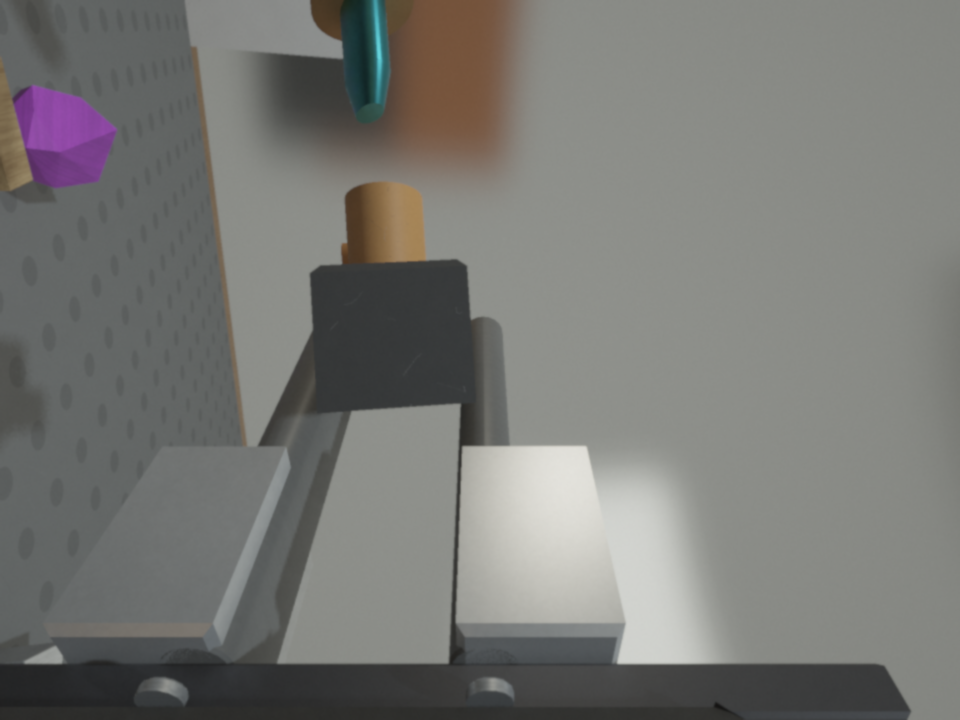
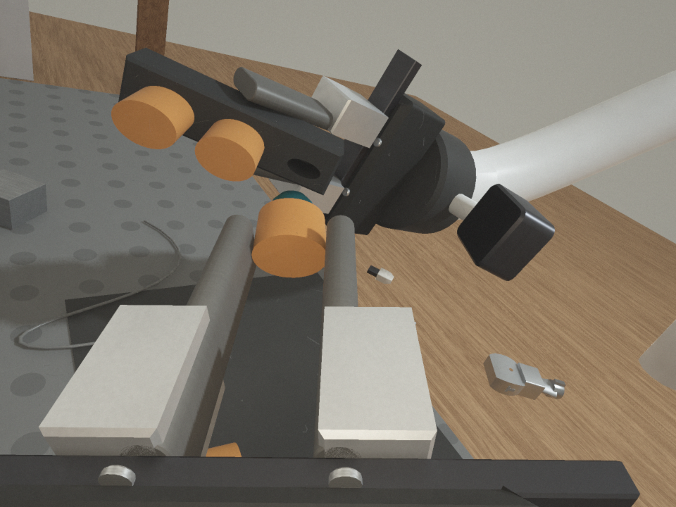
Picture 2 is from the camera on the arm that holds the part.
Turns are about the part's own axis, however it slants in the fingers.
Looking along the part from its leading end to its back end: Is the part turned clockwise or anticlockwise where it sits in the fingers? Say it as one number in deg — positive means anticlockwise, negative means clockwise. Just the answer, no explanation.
7.5
